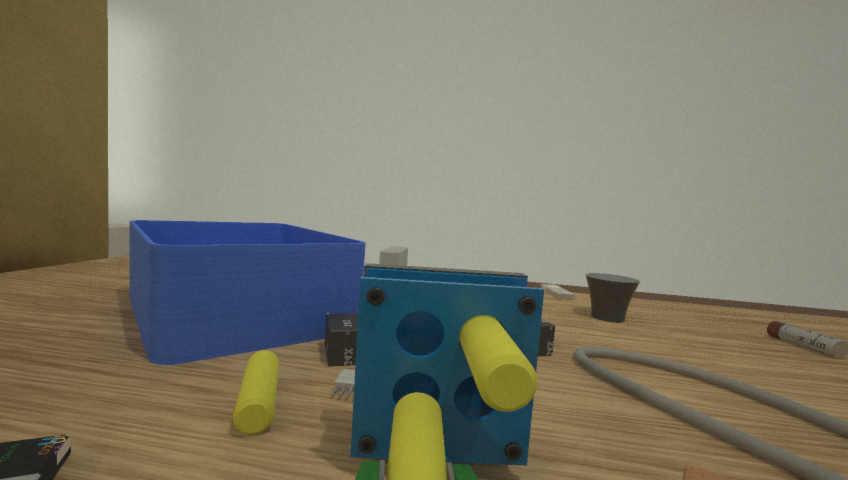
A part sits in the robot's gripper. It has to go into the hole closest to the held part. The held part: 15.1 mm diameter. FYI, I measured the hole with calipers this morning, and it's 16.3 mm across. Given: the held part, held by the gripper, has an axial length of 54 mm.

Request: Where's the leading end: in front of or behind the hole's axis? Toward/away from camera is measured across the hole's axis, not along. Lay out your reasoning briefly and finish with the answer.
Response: Leading end at (417, 411), hole at (416, 395)
Gap along the axis ≈ 6.8 mm
Pushed straight in, it lands at (417, 401)
Its miss has a component of 6.2 px away from the viewer
Scale that way ≈ 2.83 px/mm
Offset = 6.2 / 2.83 = 2.2 mm
Answer: behind
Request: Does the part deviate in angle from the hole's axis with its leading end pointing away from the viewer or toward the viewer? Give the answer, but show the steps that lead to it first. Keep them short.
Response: Leading end at (417, 411)
20 mm back along its center line: (417, 453)
If it were straight, that would be at (419, 449)
The difference has a component of 3.4 px away from the viewer
At about 3.47 px/mm, that's 3.4 / 3.47 = 1.0 mm
Its rear end leans asin(1.0 / 20) = 3° that way, so its leading end points toward the viewer
Answer: toward
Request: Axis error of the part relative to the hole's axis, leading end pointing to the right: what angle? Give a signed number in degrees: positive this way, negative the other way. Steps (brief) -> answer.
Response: Leading end at (417, 411)
20 mm back along its center line: (417, 453)
If it were straight, that would be at (419, 449)
The difference has a component of 2.6 px to the left
At about 3.67 px/mm, that's 2.6 / 3.67 = 0.7 mm
Its rear end leans asin(0.7 / 20) = 2° that way, so its leading end points to the right
Answer: +2
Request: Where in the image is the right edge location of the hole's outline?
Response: (440, 393)
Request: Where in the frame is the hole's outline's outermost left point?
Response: (392, 396)
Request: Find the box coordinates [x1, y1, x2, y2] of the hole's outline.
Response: [392, 372, 440, 417]
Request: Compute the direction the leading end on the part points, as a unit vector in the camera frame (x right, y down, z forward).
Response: [0.01, -0.14, 0.99]
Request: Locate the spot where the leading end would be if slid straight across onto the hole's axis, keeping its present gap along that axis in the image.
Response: (416, 405)
